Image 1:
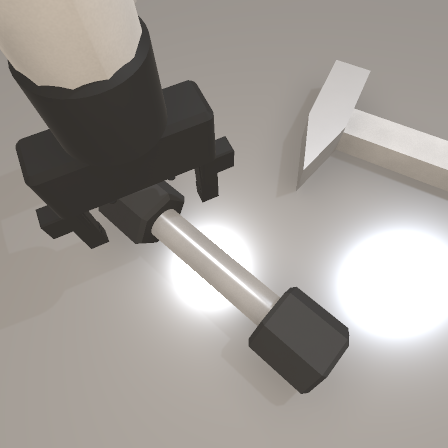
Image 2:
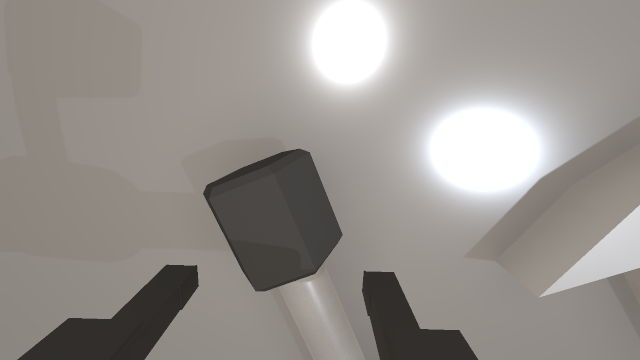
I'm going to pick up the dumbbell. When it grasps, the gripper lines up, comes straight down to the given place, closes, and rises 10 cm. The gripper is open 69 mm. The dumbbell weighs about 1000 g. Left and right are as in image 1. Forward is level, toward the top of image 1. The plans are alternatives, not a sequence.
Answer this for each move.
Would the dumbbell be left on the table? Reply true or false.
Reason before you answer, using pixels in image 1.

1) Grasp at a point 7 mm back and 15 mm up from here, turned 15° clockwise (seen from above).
Open fingertips: (96, 224) and (202, 206)
Their height above the table: 53 mm
Way in: clear.
Between the pads: nothing. They close 9 mm short of it.
Answer: true

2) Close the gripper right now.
Open fingertips: (107, 235) and (199, 197)
Their height above the table: 37 mm
Way in: clear.
The fingers overlap it by 7 mm from their tips.
They meet a corner or a slope.
That's too steep for friction to hold.
Answer: true
